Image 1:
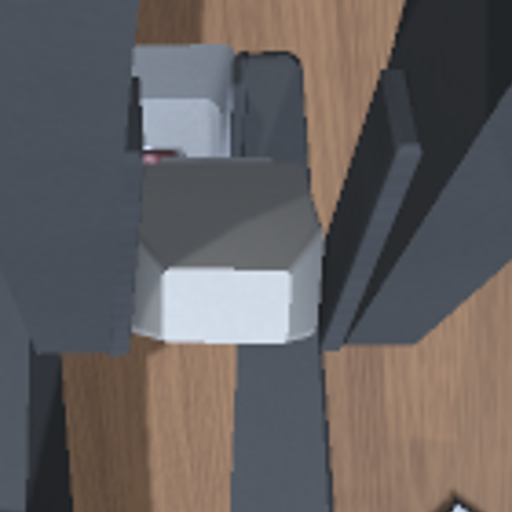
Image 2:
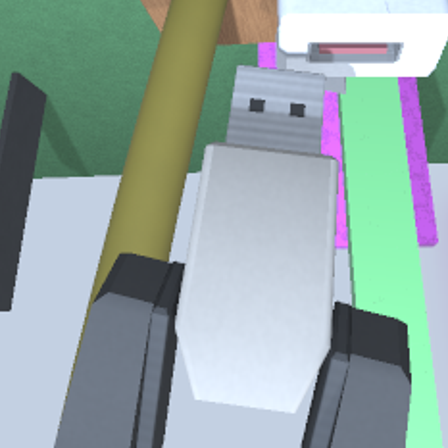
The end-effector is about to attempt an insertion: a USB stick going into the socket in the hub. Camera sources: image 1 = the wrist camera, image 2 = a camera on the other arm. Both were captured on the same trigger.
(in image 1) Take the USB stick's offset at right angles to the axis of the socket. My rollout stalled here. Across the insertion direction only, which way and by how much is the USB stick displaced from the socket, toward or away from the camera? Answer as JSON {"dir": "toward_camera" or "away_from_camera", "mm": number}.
{"dir": "toward_camera", "mm": 4.2}
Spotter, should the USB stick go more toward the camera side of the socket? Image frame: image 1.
No
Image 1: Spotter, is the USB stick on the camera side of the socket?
Yes
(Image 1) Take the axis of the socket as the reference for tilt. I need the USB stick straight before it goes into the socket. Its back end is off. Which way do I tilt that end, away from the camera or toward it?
Away from the camera.
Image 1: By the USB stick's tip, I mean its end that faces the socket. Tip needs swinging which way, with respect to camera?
Toward the camera.
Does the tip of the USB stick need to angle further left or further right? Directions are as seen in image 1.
Further right
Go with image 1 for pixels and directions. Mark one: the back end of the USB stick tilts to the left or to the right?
right
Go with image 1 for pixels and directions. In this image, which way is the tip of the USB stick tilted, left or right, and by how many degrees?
Left, 4.9 degrees
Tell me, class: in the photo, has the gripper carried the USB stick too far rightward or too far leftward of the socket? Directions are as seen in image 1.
It has carried it too far rightward.
